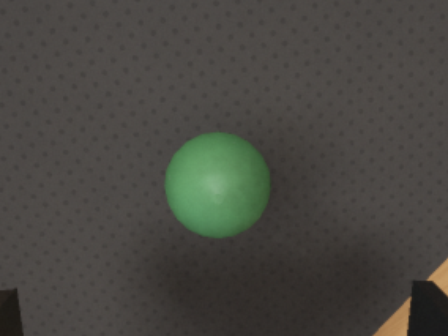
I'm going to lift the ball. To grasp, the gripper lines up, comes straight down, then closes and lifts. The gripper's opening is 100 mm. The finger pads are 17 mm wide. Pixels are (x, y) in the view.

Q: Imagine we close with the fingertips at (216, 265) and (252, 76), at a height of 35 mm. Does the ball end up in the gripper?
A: Yes
